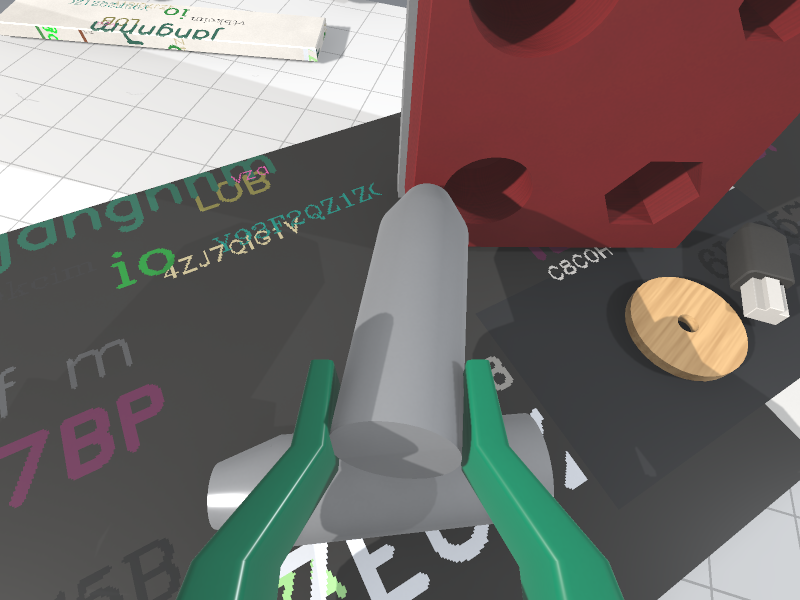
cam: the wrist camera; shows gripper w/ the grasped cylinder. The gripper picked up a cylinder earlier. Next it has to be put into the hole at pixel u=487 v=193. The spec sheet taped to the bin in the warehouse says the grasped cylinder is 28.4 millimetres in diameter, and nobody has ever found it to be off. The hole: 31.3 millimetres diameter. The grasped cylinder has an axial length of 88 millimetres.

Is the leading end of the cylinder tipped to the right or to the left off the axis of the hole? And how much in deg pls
6 deg right
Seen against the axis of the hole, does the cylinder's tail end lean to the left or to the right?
Left
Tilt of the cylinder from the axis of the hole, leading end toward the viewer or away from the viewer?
Away
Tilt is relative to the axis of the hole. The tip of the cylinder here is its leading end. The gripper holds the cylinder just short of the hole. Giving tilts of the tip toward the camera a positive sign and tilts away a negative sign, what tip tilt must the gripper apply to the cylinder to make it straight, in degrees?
+11°
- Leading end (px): (427,204)
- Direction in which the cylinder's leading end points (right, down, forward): [0.12, -0.74, 0.66]
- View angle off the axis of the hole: 46 deg
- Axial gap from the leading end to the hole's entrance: 4 mm
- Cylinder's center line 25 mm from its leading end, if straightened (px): (432,263)
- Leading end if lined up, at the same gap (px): (488,202)
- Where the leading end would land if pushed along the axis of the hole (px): (426,195)
